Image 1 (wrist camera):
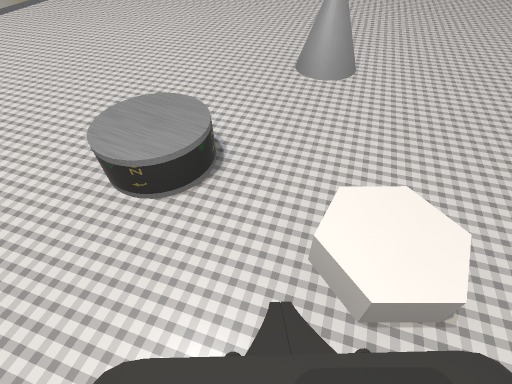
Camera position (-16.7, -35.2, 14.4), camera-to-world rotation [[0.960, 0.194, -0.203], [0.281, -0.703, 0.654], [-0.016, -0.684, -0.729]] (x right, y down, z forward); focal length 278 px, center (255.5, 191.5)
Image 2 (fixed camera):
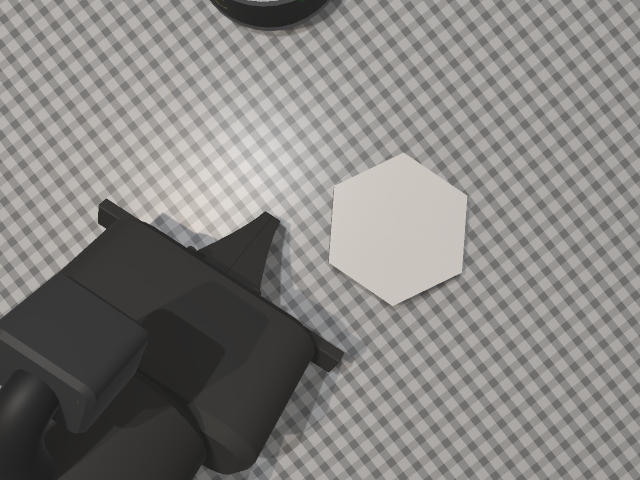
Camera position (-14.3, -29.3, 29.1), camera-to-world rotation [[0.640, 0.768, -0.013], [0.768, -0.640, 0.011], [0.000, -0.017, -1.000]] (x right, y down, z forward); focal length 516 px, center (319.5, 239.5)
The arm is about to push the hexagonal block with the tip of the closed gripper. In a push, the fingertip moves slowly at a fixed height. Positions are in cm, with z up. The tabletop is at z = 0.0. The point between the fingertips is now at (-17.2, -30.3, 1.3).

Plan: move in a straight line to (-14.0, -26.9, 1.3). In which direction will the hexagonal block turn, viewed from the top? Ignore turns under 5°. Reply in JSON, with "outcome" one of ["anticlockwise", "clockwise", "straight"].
{"outcome": "straight"}
